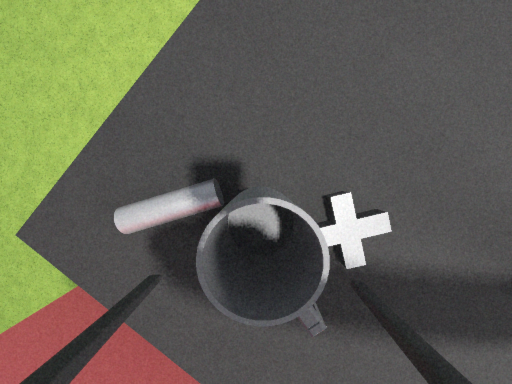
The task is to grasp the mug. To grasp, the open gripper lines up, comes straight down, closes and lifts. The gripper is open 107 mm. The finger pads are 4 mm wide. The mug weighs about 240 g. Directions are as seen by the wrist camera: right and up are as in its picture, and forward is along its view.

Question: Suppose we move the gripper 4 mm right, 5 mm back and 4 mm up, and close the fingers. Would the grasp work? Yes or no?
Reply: No

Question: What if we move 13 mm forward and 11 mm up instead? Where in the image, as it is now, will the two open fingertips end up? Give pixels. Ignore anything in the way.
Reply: [171, 251] and [340, 256]

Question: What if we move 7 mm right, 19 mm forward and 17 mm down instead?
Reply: [185, 290] and [347, 295]

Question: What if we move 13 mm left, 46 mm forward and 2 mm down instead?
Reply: [172, 255] and [307, 258]

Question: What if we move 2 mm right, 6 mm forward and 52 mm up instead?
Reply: [168, 186] and [348, 191]
